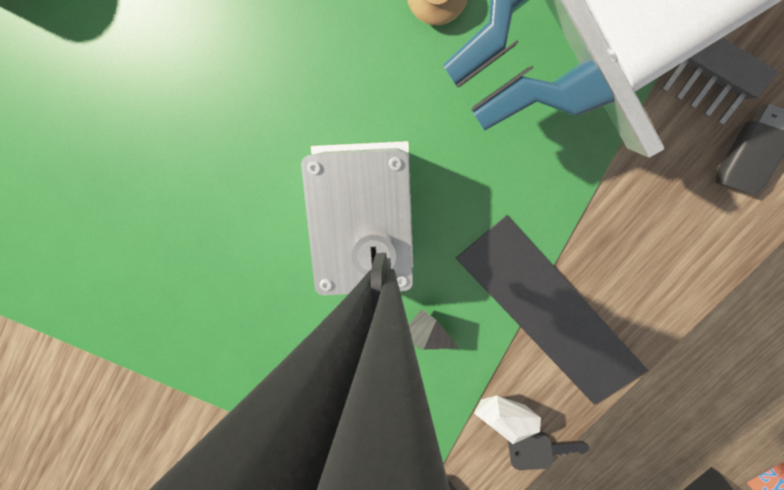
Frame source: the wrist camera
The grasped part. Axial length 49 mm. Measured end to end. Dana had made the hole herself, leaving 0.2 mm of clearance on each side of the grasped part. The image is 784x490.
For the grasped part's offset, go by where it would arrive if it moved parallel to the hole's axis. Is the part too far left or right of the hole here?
right
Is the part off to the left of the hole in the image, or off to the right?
It's off to the right.
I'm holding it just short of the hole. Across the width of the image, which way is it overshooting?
To the right.
